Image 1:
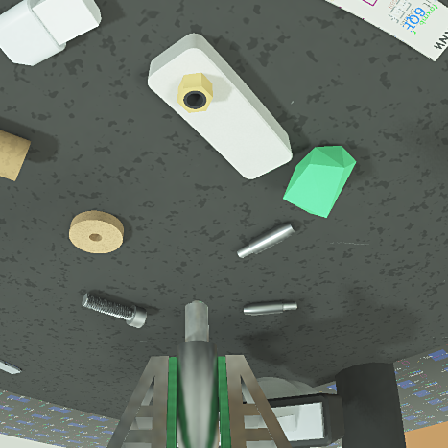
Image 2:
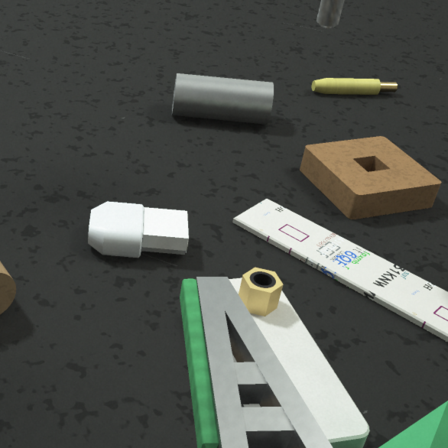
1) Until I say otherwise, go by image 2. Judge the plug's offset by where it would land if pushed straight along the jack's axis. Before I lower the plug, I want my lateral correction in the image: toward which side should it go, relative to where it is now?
The left.
